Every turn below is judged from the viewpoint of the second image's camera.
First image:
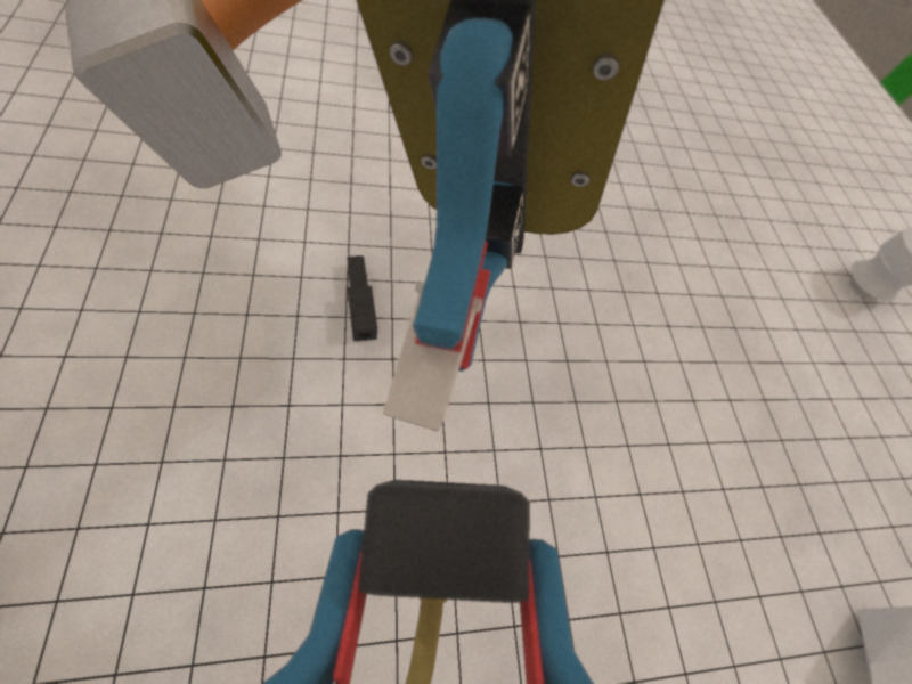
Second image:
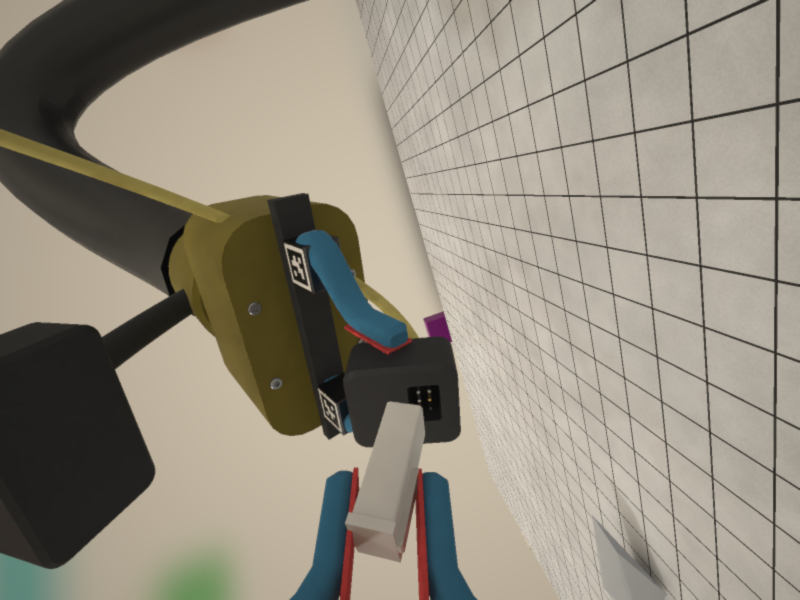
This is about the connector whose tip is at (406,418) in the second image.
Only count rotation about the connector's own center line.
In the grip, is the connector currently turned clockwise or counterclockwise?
counterclockwise
